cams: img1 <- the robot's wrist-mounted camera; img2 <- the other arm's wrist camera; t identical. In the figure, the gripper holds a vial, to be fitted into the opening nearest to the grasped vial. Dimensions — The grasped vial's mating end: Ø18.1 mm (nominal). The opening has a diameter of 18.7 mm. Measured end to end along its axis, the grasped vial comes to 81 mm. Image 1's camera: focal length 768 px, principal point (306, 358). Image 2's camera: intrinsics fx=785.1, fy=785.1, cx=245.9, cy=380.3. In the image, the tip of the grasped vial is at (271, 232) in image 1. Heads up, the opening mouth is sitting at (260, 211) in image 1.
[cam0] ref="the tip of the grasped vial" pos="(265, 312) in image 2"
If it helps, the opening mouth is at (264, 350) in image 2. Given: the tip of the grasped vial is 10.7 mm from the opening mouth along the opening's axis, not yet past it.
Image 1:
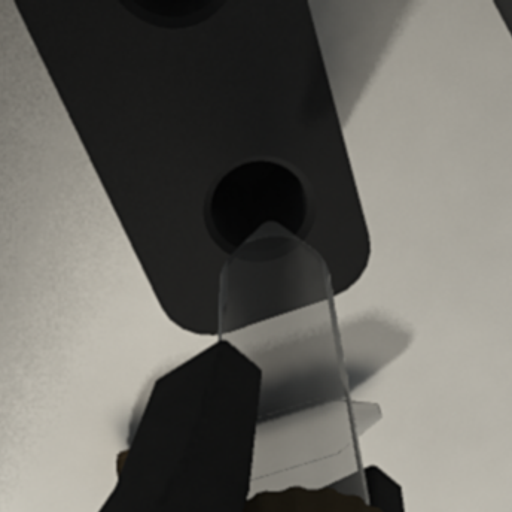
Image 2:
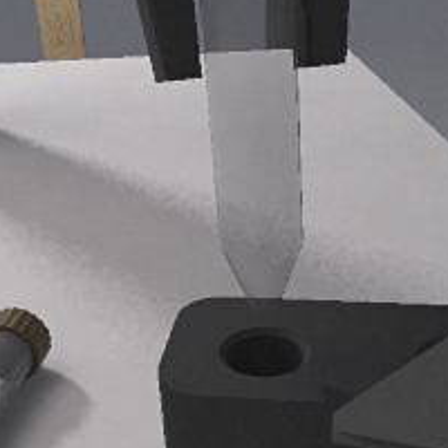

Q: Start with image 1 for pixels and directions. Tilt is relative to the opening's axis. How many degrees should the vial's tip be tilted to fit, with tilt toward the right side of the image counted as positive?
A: -6°
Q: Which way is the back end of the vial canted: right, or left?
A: It's canted left.
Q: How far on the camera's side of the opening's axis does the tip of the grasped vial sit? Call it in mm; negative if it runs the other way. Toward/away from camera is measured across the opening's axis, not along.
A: 0.4
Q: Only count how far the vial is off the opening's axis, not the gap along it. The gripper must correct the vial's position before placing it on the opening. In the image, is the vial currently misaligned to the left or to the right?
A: To the right
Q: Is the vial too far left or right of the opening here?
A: right
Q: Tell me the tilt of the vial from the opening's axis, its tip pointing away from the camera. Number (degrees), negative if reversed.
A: -4
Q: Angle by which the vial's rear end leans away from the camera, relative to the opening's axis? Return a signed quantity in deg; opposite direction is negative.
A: 4
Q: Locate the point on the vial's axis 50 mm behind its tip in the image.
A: (286, 433)
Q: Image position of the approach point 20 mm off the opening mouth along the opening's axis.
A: (274, 259)
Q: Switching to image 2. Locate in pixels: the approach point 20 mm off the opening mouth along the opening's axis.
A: (264, 274)
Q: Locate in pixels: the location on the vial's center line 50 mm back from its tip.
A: (251, 77)
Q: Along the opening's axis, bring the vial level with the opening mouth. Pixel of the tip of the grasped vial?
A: (265, 352)
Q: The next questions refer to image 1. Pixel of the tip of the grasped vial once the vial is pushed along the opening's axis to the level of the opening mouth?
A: (263, 208)
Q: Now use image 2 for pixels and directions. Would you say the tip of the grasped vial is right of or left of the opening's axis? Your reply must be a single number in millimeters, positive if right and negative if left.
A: 0.3
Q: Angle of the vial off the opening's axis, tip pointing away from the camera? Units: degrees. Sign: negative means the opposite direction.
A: -7
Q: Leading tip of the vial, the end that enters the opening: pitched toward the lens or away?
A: Toward the lens
